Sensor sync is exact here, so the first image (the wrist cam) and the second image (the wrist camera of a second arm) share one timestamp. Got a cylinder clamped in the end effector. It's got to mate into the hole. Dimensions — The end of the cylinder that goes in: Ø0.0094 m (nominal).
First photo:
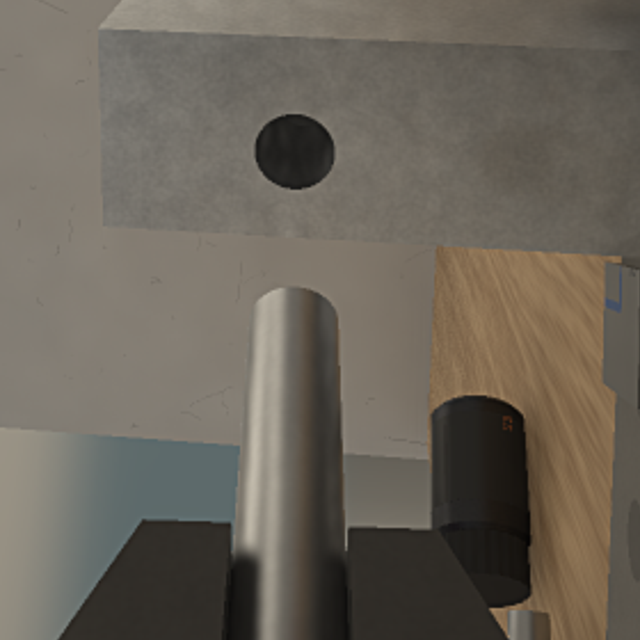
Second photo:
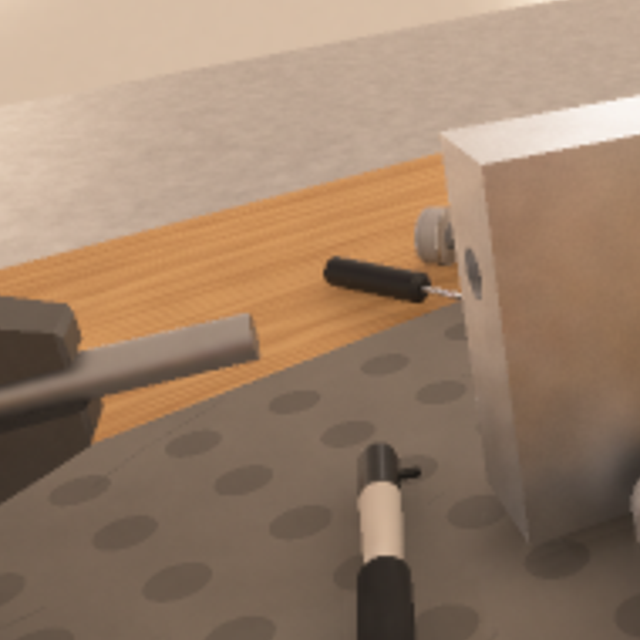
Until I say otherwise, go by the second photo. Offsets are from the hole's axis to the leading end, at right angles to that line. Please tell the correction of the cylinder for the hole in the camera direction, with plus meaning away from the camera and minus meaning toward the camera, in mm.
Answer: -3.0 mm

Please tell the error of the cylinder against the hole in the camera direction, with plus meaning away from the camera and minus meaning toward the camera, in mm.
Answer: +3.0 mm

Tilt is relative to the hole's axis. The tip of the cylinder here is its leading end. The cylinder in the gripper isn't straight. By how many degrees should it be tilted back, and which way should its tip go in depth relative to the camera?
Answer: 10°, tip away from the camera

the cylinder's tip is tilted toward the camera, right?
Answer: yes

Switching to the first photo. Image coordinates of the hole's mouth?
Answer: [294, 152]

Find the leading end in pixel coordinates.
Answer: [293, 323]

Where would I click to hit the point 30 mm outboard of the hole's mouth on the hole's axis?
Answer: [275, 247]

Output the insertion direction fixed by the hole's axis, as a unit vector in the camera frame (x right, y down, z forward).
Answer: [0.11, -0.30, 0.95]

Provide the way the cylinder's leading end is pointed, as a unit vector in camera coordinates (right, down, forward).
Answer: [0.04, -0.45, 0.89]

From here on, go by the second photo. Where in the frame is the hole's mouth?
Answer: [473, 273]

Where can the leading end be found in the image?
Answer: [254, 336]

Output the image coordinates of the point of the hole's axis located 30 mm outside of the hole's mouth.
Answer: [324, 308]

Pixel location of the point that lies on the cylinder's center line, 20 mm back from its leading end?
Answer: [144, 361]

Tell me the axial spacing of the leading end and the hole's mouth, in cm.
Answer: 4.34

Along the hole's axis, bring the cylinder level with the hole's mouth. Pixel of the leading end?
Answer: [472, 284]

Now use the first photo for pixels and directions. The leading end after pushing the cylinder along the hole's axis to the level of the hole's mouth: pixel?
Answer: [316, 166]

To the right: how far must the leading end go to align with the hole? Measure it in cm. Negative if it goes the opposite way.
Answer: -0.34

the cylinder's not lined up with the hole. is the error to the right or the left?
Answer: to the right

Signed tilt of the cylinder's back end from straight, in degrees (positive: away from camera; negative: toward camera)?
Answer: +9°

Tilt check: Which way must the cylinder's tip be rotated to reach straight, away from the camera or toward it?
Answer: The tip must be rotated 9° away from the camera.
